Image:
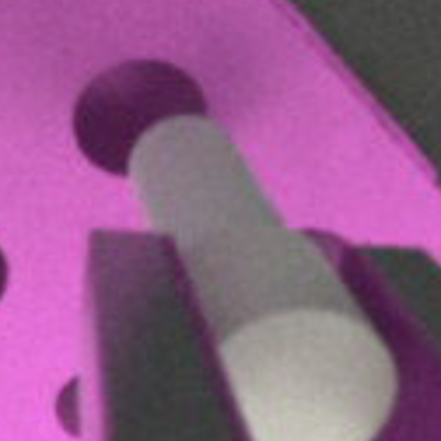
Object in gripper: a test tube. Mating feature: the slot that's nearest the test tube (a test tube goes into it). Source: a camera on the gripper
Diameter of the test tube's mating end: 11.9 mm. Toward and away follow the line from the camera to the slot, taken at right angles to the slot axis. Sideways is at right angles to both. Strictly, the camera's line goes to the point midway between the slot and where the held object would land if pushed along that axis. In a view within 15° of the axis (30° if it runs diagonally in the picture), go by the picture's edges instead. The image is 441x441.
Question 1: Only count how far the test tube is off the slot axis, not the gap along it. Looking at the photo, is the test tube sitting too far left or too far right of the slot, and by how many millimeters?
Too far right, 3.2 mm
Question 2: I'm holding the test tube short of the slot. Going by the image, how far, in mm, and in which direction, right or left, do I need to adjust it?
3.2 mm, left
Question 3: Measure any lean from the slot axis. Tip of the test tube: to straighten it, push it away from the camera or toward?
Toward
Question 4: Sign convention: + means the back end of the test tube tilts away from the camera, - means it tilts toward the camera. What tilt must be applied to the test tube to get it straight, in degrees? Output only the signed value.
+7.0
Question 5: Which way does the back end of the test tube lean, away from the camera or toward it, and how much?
Toward the camera, 7.0 degrees.
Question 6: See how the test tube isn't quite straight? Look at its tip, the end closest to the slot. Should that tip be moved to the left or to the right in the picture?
Right
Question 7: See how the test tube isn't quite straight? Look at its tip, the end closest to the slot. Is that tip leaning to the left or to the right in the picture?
Left
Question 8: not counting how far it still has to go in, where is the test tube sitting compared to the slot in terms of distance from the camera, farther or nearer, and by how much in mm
farther, 4.6 mm
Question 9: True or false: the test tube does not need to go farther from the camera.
True
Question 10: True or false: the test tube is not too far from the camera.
False
